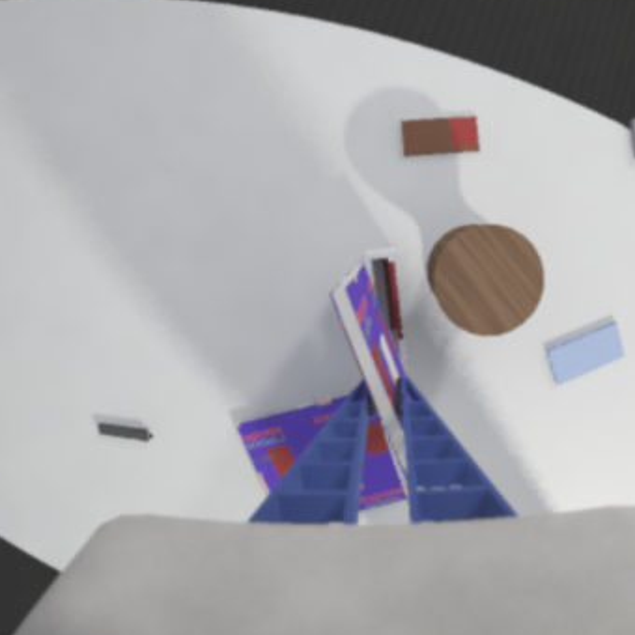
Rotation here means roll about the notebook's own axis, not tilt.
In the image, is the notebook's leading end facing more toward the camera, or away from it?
Away
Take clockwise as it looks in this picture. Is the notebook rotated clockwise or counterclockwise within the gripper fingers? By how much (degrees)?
Counterclockwise, 19 degrees
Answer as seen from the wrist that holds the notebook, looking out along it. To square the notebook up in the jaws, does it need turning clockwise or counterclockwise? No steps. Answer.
Clockwise
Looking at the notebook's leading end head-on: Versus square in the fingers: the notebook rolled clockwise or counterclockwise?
Clockwise
